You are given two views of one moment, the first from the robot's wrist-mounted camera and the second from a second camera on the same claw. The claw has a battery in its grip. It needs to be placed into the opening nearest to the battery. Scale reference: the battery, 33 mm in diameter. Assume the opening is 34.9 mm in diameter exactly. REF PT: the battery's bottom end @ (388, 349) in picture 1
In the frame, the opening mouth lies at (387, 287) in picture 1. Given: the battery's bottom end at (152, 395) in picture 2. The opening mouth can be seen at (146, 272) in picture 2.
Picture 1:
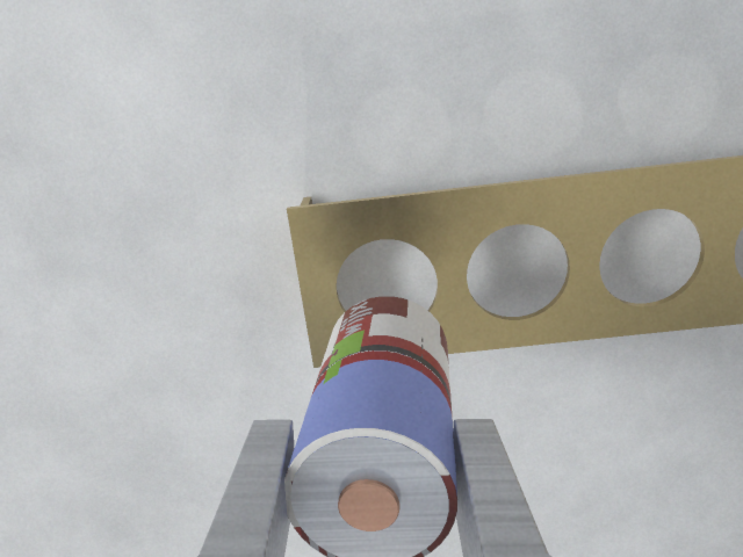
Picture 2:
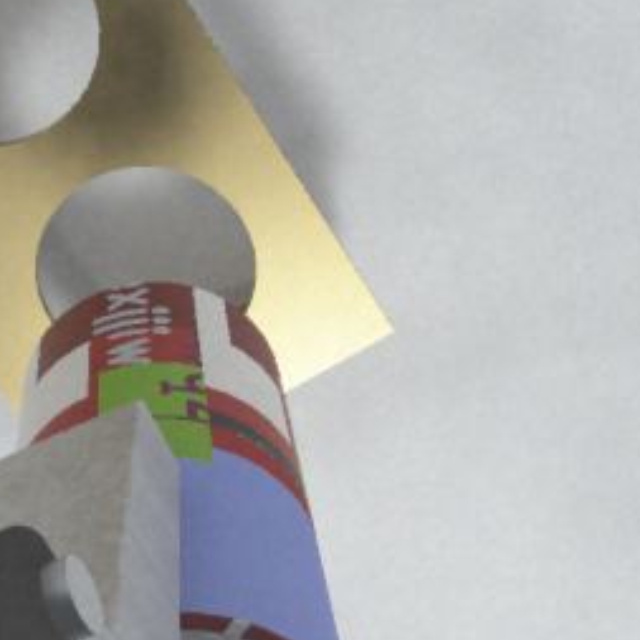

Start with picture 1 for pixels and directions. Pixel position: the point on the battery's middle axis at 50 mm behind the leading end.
(373, 465)

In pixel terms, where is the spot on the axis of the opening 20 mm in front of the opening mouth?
(388, 311)

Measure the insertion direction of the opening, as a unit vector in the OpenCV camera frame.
[0.00, -0.36, 0.93]

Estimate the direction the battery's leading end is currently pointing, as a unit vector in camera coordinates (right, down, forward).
[0.08, -0.36, 0.93]

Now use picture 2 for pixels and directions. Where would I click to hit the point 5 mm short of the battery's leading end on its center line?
(153, 416)

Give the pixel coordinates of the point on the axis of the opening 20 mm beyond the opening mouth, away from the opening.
(143, 324)

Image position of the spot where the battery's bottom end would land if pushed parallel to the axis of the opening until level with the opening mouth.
(156, 272)

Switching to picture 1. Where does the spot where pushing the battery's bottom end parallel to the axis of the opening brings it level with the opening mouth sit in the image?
(385, 291)

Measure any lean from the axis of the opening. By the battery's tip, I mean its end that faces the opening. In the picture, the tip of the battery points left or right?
right

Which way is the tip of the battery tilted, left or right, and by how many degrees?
Right, 4.8 degrees

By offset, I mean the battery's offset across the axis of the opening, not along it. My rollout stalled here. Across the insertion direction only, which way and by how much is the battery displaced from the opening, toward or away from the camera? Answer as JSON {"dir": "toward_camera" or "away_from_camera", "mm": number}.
{"dir": "away_from_camera", "mm": 1}

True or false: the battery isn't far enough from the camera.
False

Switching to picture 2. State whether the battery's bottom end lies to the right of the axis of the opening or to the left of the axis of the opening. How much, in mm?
right, 2 mm
